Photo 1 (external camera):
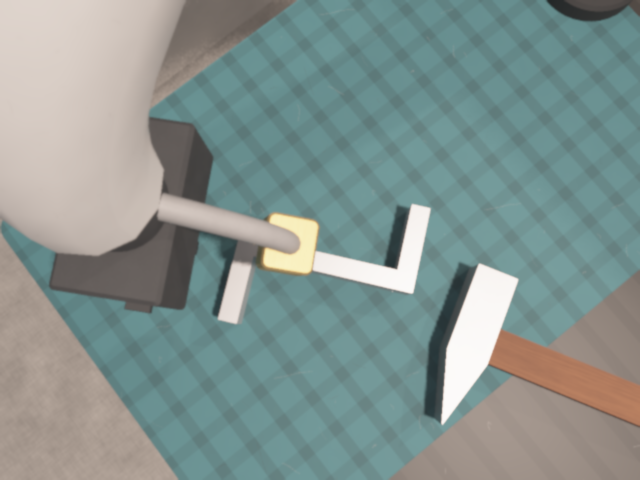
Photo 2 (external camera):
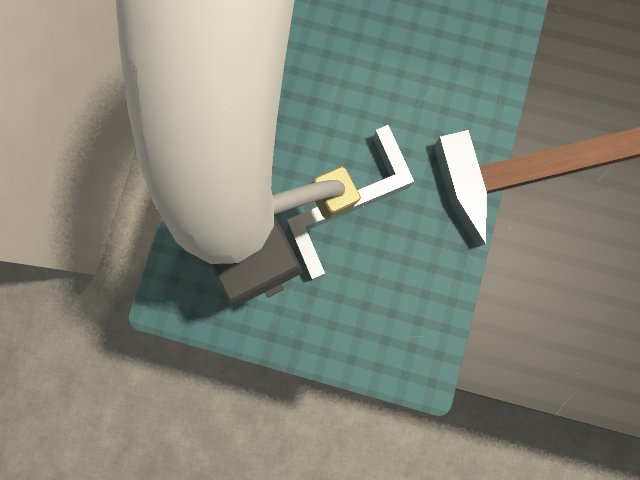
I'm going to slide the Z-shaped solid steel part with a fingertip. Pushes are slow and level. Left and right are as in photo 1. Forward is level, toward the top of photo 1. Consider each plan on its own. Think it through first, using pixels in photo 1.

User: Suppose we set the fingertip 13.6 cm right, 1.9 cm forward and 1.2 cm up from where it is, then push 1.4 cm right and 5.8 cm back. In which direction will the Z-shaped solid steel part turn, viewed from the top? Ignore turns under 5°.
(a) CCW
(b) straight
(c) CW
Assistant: Center of mass: [325, 265]
Path: [363, 220] to [383, 296]
Looking along the push, its line passes 3.7 cm left of the center of mass.
Pushing on the left turns it clockwise.
Answer: c

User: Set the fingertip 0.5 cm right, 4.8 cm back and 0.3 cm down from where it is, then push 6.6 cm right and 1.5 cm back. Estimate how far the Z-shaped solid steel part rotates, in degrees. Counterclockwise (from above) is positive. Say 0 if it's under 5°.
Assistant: Center of mass: [325, 265]
Path: [196, 308] to [280, 328]
Looking along the push, its line passes 5.6 cm right of the center of mass.
Pushing on the right turns it counterclockwise.
Answer: 17
